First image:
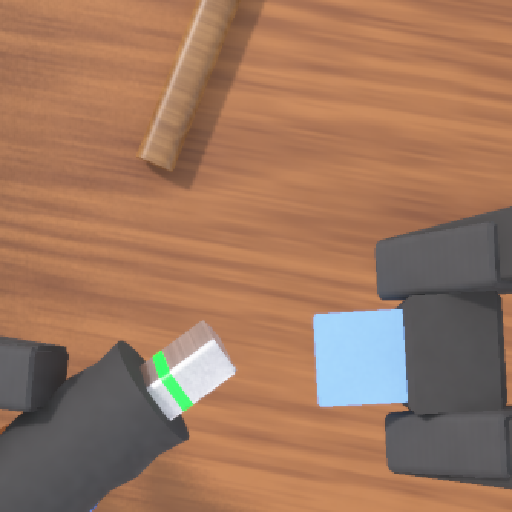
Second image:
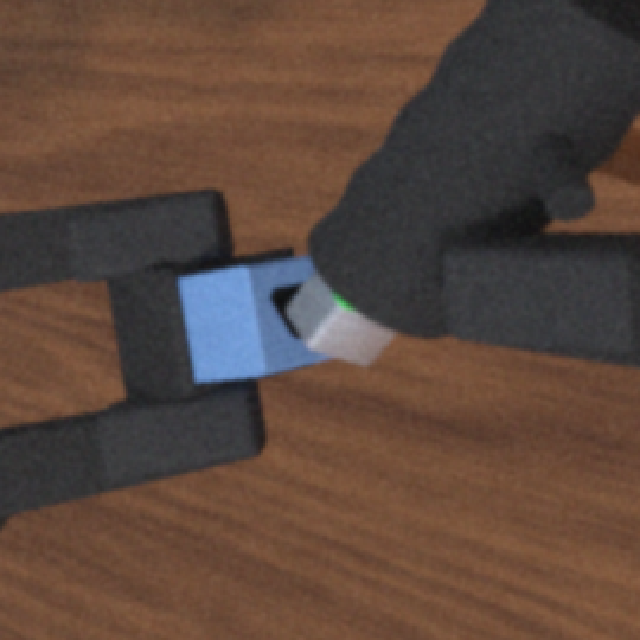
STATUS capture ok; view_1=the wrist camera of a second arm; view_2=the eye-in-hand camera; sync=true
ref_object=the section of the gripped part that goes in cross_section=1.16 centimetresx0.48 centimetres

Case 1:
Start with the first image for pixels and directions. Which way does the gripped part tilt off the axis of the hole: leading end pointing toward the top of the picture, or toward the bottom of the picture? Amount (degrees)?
Up, 32.8 degrees

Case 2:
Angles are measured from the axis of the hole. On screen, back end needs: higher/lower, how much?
Higher, 32.8°

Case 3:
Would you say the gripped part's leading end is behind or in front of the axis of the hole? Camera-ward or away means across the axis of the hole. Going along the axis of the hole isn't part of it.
In front

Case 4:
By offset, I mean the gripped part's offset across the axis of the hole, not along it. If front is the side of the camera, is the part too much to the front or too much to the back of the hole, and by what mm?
Too much to the front, 10.3 mm.

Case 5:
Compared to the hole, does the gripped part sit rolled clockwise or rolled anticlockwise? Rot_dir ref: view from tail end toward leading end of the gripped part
Clockwise

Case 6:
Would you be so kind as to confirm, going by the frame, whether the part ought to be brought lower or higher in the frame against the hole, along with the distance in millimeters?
Lower, 3.3 mm
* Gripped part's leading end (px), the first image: (218, 341)
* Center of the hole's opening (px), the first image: (316, 360)
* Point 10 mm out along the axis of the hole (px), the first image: (246, 364)
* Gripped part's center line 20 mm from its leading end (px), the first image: (96, 431)
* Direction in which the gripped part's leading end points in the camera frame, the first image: [0.81, -0.59, -0.06]
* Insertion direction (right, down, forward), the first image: [0.99, -0.06, -0.09]
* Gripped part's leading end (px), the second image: (335, 341)
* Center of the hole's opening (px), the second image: (313, 307)
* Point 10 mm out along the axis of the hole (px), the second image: (378, 298)
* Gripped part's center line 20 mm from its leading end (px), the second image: (440, 211)
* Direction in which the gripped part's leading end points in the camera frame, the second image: [-0.46, 0.71, 0.53]
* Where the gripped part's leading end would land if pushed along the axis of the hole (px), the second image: (253, 351)
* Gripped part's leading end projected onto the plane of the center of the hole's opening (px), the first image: (314, 335)

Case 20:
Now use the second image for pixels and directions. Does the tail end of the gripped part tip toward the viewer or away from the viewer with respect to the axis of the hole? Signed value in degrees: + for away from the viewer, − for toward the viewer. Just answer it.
-3.1

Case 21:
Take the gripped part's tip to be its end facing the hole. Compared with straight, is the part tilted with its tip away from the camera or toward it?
It's tilted with its tip away from the camera.
